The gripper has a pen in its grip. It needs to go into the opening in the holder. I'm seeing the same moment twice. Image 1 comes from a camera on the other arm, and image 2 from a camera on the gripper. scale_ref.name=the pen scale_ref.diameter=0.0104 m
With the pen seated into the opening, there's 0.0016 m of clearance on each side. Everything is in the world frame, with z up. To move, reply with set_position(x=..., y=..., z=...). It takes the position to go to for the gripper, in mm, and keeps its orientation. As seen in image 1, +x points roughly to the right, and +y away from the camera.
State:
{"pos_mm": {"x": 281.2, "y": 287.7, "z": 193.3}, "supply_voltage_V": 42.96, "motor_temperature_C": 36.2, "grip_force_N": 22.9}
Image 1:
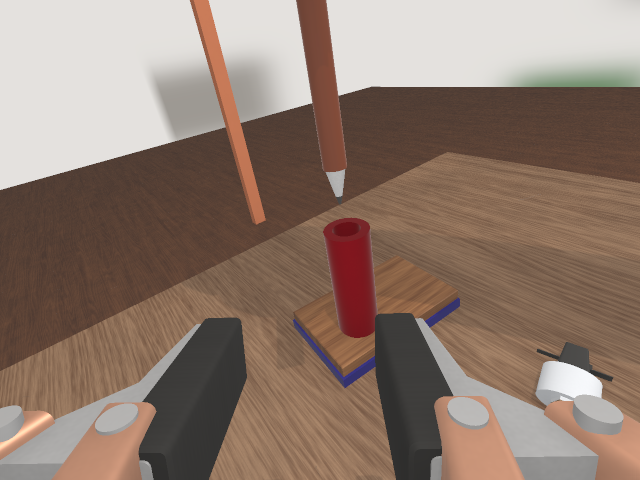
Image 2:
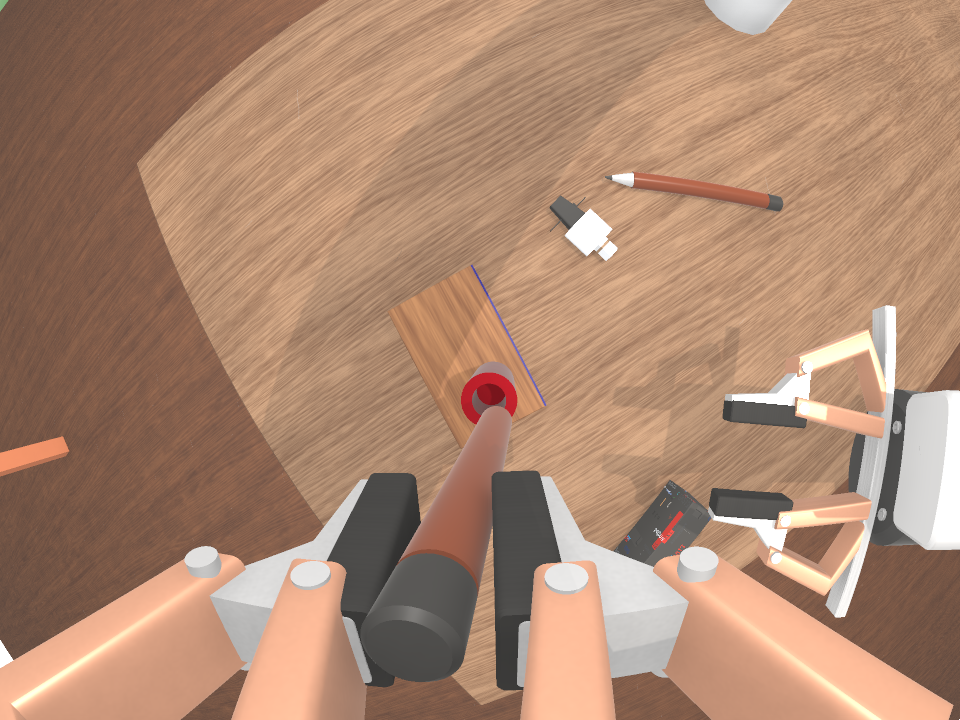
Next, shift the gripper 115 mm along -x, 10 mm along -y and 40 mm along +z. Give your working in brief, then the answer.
Now at {"x": 281.2, "y": 287.7, "z": 193.3}
Move by {"x": -115.0, "y": -10.0, "z": 40.0}
x: 281.2 - 115.0 = 166.2
y: 287.7 - 10.0 = 277.7
z: 193.3 + 40.0 = 233.3
Final answer: set_position(x=166.2, y=277.7, z=233.3)
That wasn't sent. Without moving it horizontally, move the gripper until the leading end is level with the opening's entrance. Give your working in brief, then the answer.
Now at {"x": 281.2, "y": 287.7, "z": 193.3}
Move by {"x": 0.0, "y": 0.0, "z": -15.7}
x: 281.2 + 0.0 = 281.2
y: 287.7 + 0.0 = 287.7
z: 193.3 - 15.7 = 177.6
Final answer: set_position(x=281.2, y=287.7, z=177.6)
